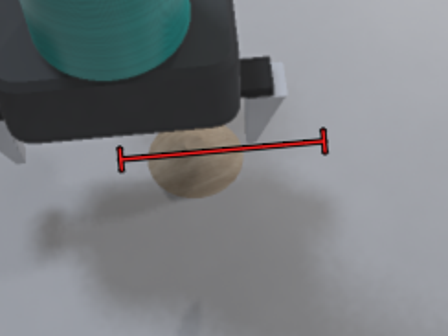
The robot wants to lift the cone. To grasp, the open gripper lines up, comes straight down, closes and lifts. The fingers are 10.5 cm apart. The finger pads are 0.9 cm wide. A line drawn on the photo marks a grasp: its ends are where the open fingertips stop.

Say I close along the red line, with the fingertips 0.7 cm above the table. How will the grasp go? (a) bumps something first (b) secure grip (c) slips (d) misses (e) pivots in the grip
c
